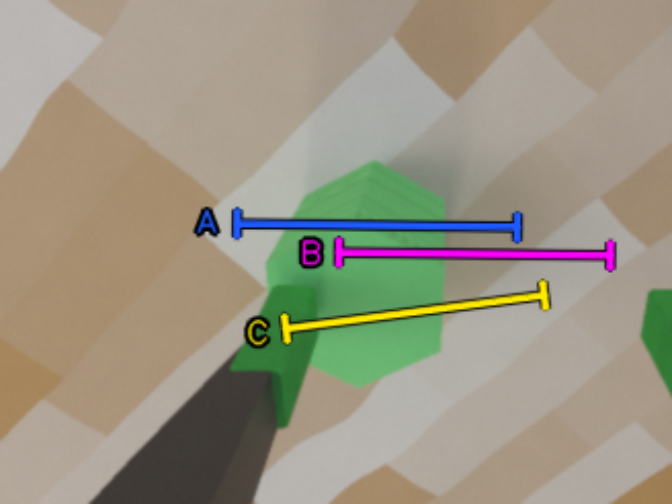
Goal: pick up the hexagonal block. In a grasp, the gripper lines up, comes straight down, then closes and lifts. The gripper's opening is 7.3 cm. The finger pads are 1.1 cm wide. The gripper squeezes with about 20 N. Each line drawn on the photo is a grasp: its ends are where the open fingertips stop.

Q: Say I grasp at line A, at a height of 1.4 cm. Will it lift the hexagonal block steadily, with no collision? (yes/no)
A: yes
